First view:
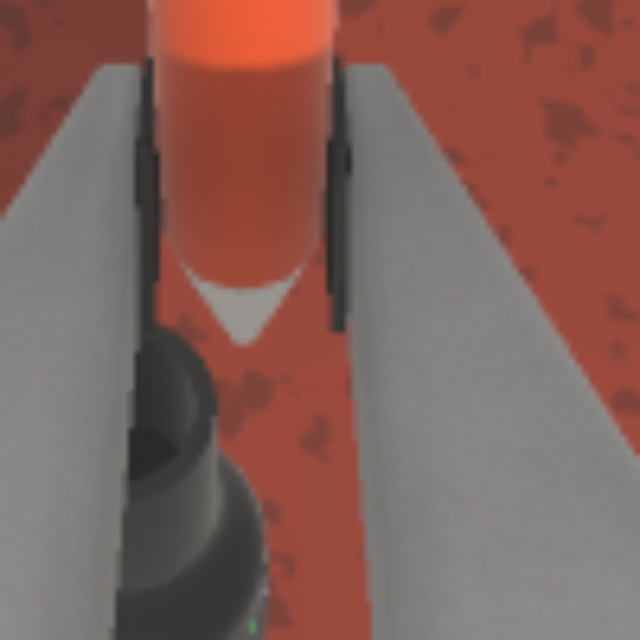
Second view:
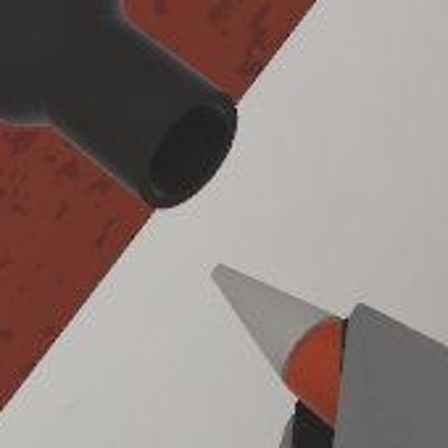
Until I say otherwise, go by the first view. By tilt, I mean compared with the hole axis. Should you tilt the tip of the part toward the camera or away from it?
toward

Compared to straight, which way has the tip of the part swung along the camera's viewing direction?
Away from the camera

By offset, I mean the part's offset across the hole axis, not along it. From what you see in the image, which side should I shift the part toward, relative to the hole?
The left

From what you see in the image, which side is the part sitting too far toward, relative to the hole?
The right
